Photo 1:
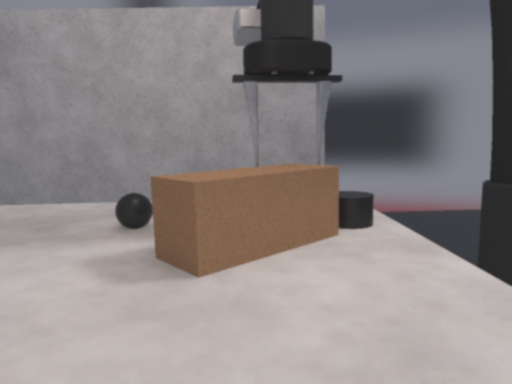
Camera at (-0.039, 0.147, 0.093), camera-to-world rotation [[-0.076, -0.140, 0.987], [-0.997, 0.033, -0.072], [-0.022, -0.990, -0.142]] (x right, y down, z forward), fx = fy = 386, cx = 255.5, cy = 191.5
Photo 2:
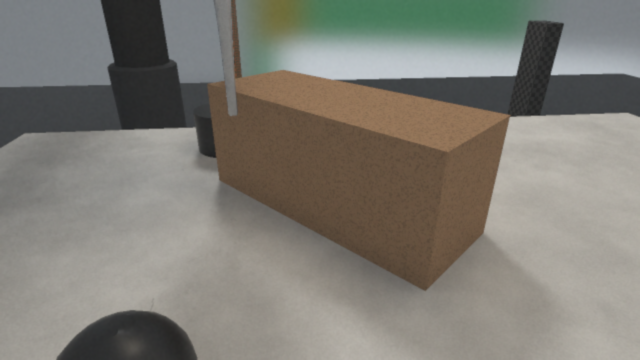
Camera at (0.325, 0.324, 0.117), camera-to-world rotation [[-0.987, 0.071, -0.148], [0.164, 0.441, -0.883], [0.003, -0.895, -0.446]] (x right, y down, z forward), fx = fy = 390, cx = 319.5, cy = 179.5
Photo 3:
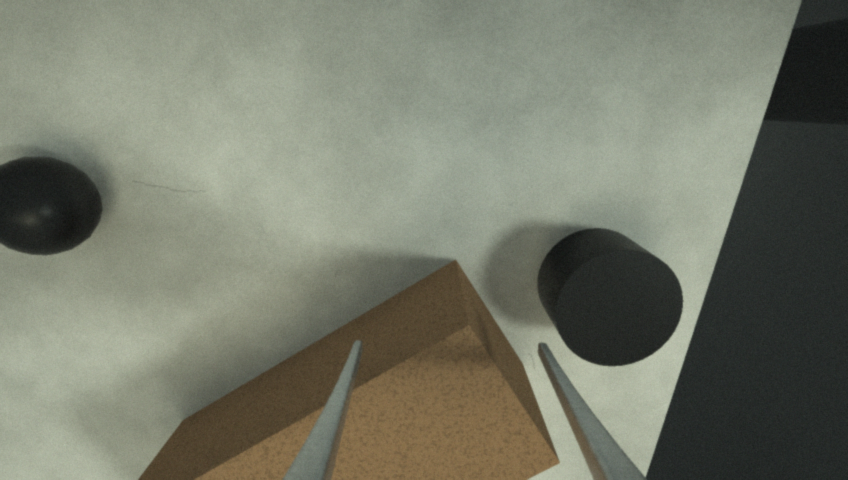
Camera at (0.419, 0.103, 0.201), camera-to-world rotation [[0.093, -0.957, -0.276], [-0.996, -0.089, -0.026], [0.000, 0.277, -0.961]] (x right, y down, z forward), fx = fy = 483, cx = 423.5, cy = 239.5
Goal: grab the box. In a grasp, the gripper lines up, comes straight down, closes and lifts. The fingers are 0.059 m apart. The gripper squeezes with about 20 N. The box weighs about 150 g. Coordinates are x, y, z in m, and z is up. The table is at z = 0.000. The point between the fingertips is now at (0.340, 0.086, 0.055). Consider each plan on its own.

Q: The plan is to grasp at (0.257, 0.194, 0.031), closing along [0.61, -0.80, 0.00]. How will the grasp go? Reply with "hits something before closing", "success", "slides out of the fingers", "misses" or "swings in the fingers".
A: hits something before closing

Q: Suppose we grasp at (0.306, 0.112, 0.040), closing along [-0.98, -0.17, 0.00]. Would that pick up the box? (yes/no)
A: no

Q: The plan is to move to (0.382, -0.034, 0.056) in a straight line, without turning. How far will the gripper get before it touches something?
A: About 0.019 m
